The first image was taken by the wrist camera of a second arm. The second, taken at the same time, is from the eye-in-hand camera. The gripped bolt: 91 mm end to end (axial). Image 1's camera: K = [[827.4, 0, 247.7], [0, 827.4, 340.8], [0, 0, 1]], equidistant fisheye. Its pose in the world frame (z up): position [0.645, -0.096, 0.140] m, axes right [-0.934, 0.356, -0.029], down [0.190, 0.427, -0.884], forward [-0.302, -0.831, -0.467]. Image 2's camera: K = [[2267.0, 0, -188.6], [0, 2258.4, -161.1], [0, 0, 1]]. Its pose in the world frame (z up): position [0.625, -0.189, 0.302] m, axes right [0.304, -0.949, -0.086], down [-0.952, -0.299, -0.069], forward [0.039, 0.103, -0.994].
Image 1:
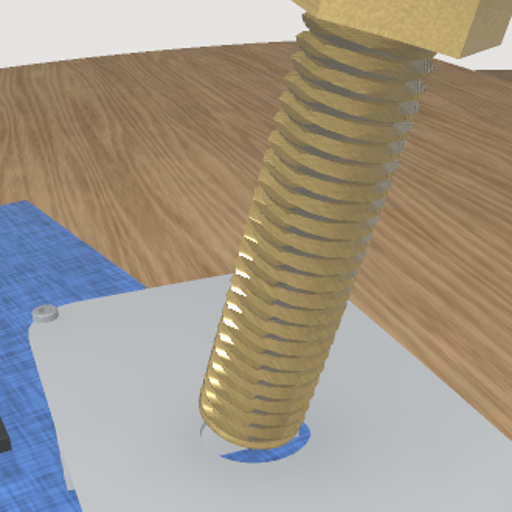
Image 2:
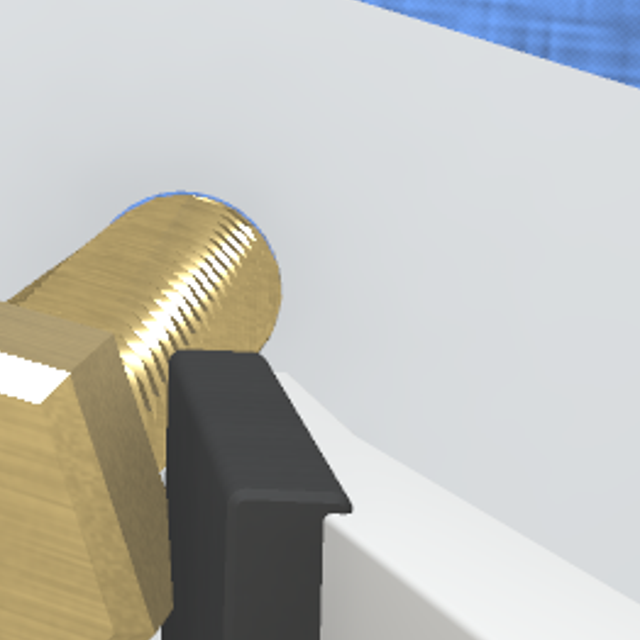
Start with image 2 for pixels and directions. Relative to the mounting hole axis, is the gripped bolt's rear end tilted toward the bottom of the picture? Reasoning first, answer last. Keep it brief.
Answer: Tip at (190, 283)
50 mm back along its center line: (59, 406)
If it were straight, that would be at (238, 359)
The difference has a component of 54.8 px toward the bottom of the picture
At about 11.97 px/mm, that's 54.8 / 11.97 = 4.6 mm
Its rear end leans asin(4.6 / 50) = 5° that way, so its tip points toward the top of the picture
=> yes
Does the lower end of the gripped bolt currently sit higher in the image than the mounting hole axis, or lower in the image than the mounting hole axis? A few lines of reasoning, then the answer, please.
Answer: Tip at (190, 283), mounting hole at (183, 288)
Gap along the axis ≈ 3.9 mm
Pushed straight in, it lands at (187, 279)
Its miss has a component of 9.5 px toward the top of the picture
Scale that way ≈ 9.39 px/mm
Offset = 9.5 / 9.39 = 1.0 mm
=> higher
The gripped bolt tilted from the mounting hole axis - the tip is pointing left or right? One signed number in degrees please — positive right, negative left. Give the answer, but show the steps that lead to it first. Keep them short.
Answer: Tip at (190, 283)
50 mm back along its center line: (59, 406)
If it were straight, that would be at (238, 359)
The difference has a component of 178.2 px left
At about 11.96 px/mm, that's 178.2 / 11.96 = 14.9 mm
Its rear end leans asin(14.9 / 50) = 17° that way, so its tip points right
=> +17
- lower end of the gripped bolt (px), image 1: (249, 413)
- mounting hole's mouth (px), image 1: (255, 430)
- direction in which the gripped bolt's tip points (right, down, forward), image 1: [-0.23, 0.76, 0.60]
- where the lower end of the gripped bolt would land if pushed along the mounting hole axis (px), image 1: (249, 431)
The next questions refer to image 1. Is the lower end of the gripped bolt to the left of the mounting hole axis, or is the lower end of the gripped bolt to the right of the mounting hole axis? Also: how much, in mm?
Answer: 1.1 mm left
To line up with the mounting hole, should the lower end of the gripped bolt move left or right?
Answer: right
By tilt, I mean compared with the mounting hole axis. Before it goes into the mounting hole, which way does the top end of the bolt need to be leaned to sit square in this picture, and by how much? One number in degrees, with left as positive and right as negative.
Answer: 15°
